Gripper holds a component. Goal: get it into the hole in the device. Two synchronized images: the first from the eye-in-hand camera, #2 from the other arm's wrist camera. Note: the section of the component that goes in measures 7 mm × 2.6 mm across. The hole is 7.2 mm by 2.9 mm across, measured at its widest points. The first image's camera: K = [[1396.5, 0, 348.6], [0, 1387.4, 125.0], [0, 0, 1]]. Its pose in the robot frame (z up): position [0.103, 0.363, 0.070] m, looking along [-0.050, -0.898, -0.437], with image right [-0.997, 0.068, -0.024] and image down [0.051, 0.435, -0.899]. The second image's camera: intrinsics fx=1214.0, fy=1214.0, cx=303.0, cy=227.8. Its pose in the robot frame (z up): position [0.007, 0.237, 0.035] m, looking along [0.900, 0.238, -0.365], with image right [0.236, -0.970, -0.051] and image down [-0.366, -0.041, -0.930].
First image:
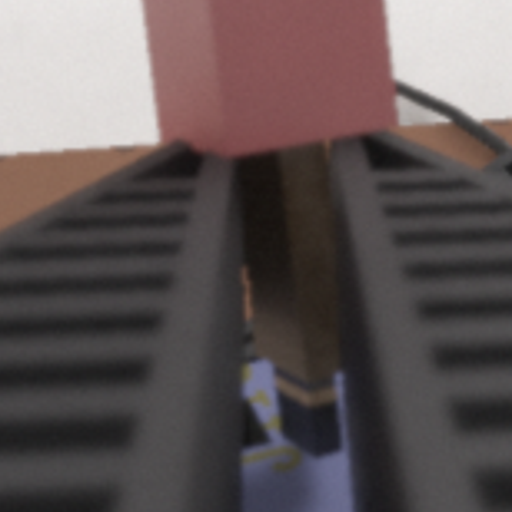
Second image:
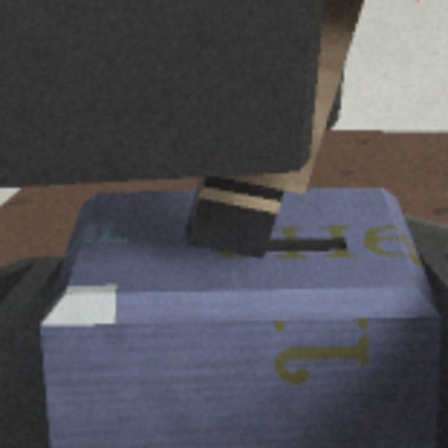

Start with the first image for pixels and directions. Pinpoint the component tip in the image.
[312, 444]
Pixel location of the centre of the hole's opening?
[243, 423]
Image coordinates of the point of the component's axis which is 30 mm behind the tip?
[270, 90]
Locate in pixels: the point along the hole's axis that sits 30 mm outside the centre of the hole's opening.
[213, 109]
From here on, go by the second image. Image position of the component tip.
[223, 245]
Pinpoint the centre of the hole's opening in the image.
[305, 244]
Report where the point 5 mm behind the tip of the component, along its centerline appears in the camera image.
[238, 195]
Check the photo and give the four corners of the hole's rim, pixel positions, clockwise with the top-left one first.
[265, 239], [342, 238], [345, 249], [266, 251]
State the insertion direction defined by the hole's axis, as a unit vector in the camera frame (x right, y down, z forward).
[0.00, 0.93, 0.36]
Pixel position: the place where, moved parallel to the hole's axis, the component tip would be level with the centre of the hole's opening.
[224, 262]
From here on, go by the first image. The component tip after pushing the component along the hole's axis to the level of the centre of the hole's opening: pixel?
[313, 460]
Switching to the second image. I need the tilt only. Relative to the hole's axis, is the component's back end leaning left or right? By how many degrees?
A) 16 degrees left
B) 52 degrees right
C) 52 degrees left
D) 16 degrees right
D
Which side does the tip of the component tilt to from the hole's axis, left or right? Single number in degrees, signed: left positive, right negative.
16
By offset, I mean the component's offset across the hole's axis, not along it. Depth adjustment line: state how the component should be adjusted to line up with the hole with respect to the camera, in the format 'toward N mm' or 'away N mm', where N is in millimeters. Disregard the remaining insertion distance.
away 4.0 mm
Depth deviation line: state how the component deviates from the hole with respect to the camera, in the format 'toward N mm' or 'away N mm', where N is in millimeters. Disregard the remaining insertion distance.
toward 4.0 mm
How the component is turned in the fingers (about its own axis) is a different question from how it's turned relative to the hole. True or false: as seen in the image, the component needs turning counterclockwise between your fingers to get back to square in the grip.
False
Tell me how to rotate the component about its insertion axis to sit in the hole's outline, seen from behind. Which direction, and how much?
Clockwise, 8 degrees
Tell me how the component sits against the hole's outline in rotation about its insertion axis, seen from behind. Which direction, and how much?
Counterclockwise, 8 degrees
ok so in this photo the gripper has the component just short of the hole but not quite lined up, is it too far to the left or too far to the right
too far to the left
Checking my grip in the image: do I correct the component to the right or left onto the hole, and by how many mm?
Right, 7.4 mm
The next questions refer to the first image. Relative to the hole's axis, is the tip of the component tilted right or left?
Right
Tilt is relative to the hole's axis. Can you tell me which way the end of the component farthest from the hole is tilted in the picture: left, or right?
Left
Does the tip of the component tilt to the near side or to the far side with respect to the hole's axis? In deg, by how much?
Near side, 16 degrees
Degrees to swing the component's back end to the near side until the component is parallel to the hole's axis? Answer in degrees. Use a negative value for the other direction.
16
